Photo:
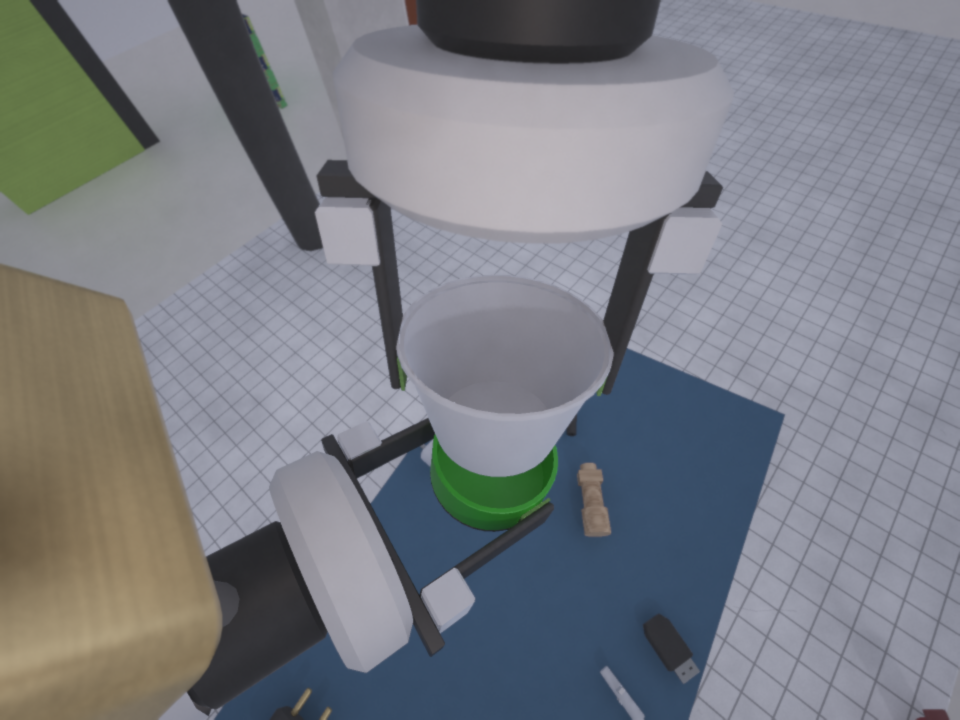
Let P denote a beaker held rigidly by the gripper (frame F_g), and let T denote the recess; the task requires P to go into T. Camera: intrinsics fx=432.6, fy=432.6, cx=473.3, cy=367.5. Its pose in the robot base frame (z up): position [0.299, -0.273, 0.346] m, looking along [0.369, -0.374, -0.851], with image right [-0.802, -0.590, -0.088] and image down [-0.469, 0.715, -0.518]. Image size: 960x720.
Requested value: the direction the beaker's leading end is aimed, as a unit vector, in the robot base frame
[-0.06, 0.26, -0.96]
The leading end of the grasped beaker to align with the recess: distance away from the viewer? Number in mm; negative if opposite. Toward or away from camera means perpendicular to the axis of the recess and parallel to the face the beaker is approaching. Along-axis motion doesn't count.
-0.5
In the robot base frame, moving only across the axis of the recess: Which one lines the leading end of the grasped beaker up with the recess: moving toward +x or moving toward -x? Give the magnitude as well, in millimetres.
3.5 mm -x
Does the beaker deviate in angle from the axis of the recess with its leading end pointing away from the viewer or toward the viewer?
toward
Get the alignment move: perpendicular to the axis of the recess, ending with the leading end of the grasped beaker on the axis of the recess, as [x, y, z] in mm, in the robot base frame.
[-3.5, -0.6, -0.5]
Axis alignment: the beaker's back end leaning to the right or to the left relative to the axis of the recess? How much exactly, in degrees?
7° left
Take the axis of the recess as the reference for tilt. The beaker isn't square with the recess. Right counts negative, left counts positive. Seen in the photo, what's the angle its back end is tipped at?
7°
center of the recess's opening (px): [495, 450]
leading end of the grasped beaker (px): [495, 424]
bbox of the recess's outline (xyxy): [437, 401, 553, 508]
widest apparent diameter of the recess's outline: 119 px
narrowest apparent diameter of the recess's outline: 104 px
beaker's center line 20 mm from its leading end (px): [498, 392]
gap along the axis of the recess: 19.8 mm
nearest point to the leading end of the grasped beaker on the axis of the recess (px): [503, 428]
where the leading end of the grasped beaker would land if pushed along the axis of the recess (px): [488, 447]
